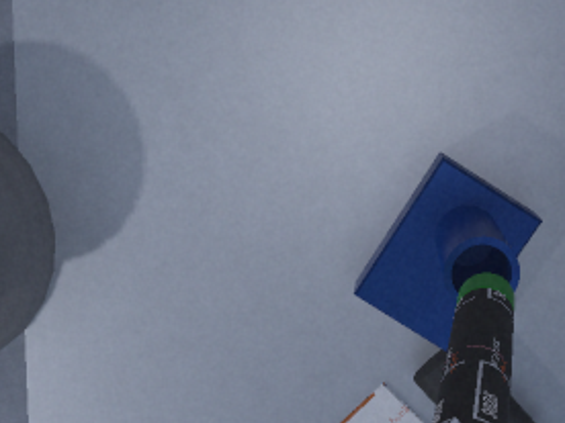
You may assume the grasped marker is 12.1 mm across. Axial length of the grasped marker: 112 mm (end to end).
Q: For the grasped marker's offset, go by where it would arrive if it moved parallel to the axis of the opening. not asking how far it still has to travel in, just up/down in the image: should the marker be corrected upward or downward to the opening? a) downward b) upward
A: b

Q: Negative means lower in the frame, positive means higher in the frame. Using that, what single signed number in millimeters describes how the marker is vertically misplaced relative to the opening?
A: -3 mm

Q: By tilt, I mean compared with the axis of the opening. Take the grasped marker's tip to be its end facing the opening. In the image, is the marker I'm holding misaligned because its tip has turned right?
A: Yes

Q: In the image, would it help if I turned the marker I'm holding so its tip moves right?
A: No

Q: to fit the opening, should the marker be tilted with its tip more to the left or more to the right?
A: left

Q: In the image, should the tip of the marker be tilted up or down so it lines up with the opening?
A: down
